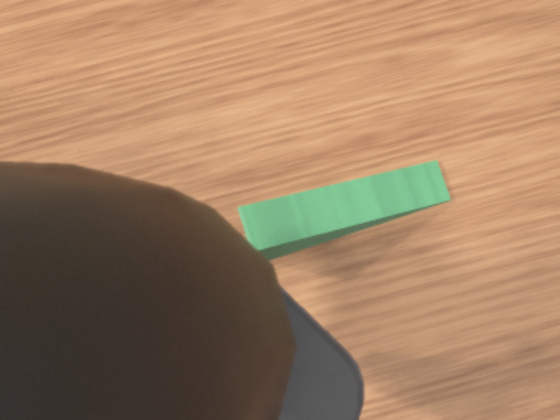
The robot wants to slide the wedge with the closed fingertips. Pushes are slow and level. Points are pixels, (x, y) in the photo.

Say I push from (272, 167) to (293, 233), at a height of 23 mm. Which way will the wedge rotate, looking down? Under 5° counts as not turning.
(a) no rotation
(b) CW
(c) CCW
c
